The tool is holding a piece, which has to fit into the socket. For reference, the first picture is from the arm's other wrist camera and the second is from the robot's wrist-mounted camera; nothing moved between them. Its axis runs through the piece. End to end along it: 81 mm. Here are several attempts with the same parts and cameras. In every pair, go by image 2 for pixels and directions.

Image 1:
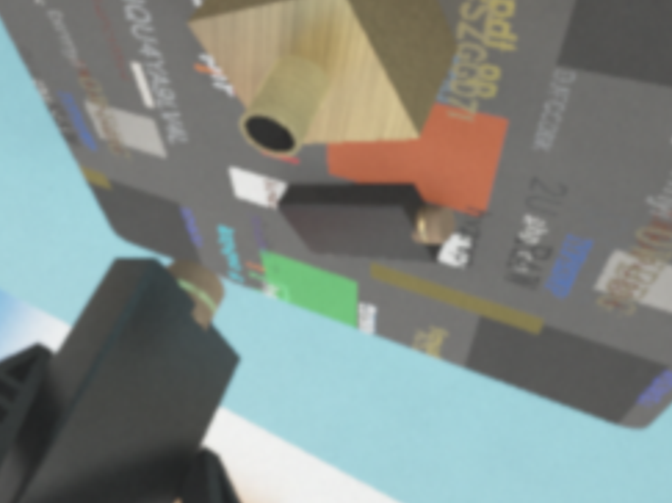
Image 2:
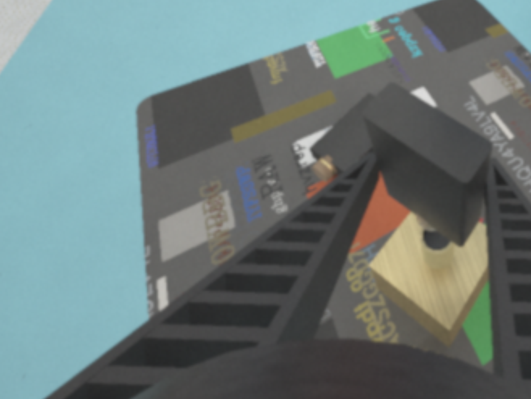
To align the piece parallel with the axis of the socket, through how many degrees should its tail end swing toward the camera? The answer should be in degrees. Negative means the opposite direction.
-7
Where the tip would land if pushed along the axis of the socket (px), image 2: (436,259)

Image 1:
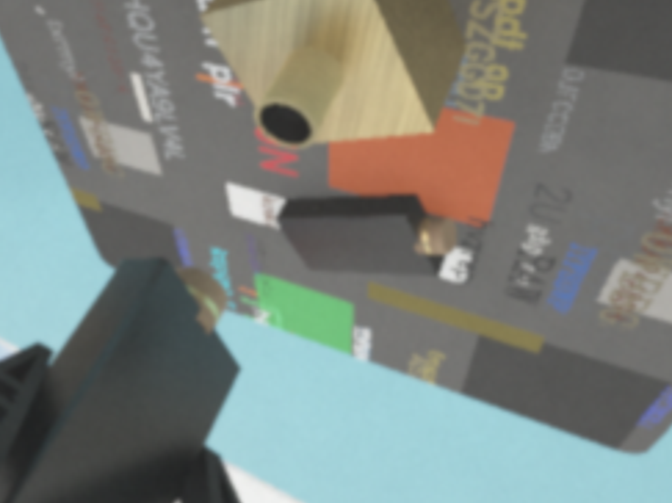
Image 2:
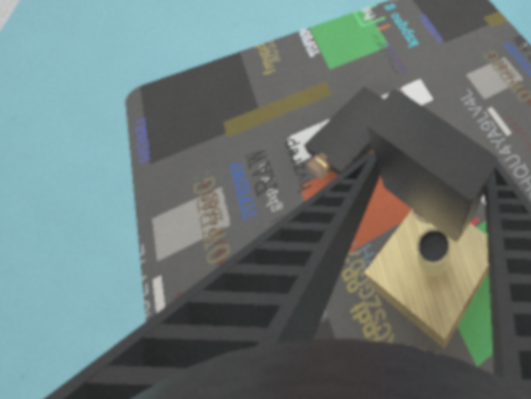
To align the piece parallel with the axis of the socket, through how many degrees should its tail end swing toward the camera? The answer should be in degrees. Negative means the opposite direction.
-8
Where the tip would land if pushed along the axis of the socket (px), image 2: (430,245)
